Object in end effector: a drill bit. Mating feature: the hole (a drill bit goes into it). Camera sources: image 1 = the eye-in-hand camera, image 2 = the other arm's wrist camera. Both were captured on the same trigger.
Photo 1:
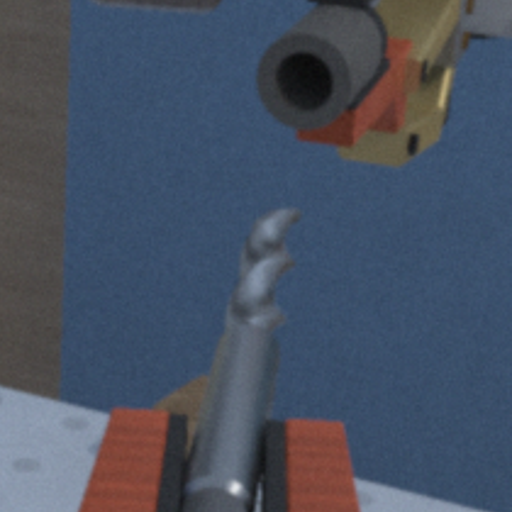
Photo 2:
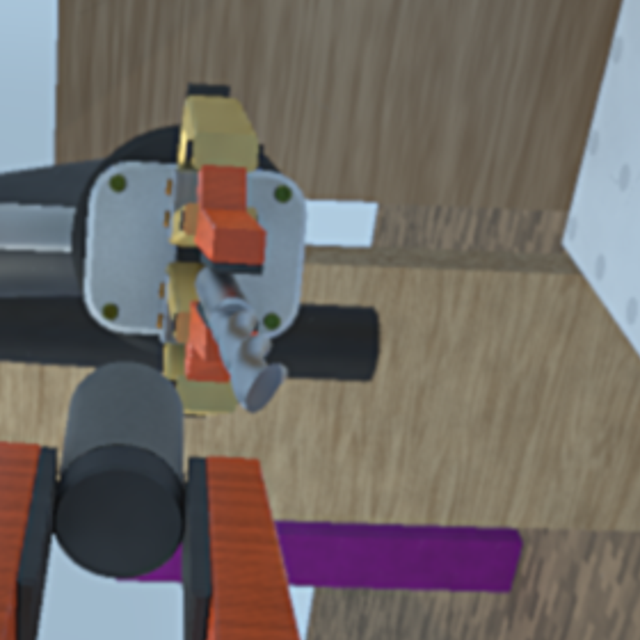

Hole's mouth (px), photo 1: (303, 82)
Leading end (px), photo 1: (276, 221)
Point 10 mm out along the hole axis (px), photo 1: (286, 100)
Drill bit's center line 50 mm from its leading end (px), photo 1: (246, 360)
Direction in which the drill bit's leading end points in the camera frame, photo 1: [0.10, -0.44, 0.89]
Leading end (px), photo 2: (263, 388)
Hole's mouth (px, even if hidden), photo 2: (125, 414)
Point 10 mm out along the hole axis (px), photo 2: (128, 382)
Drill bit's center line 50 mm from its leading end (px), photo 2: (231, 318)
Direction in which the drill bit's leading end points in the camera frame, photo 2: [0.01, 0.29, -0.96]
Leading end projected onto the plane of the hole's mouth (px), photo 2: (268, 425)
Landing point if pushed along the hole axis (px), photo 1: (295, 197)
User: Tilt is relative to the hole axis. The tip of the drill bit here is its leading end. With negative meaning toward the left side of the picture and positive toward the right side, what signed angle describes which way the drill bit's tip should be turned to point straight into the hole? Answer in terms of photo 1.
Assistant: +11°
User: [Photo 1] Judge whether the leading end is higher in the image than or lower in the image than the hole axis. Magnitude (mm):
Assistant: Lower, 18 mm
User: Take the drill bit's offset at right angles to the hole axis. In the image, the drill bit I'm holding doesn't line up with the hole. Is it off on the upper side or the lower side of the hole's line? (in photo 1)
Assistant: lower
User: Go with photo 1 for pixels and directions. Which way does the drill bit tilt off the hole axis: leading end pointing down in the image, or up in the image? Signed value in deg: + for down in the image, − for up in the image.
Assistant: 1
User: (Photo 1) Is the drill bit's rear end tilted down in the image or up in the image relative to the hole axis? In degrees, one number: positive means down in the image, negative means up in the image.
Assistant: -1
